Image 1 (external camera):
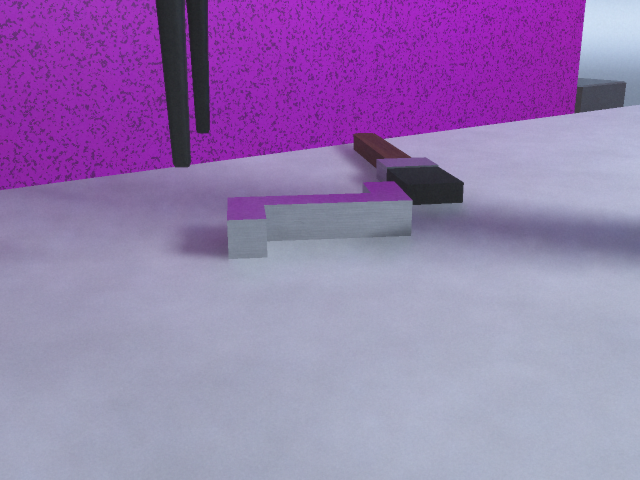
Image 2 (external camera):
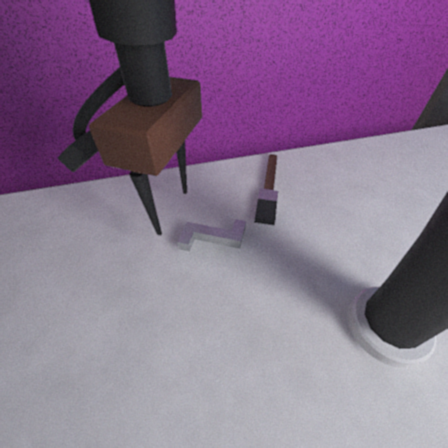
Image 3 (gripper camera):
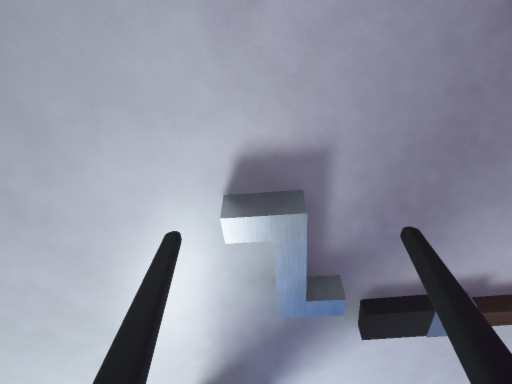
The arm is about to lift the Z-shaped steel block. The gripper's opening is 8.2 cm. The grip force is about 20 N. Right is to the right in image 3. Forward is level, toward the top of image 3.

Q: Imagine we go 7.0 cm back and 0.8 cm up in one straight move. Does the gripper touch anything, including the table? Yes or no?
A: No
